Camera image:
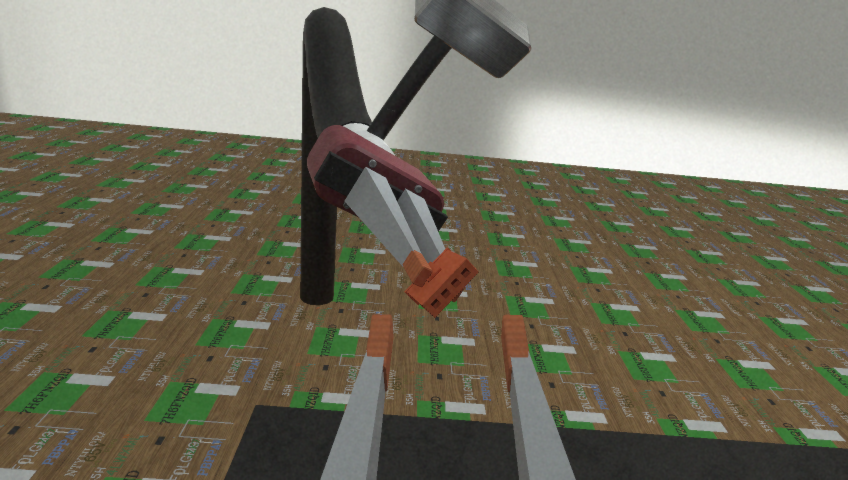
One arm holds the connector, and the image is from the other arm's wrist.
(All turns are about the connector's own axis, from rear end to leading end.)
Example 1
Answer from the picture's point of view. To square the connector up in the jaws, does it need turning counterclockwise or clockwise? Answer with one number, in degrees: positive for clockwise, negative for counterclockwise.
-19
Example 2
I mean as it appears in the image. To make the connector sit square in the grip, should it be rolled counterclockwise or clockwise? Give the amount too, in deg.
Counterclockwise, 19°
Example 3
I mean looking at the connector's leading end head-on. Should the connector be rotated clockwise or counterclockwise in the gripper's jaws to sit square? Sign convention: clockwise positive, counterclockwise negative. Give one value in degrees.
-19
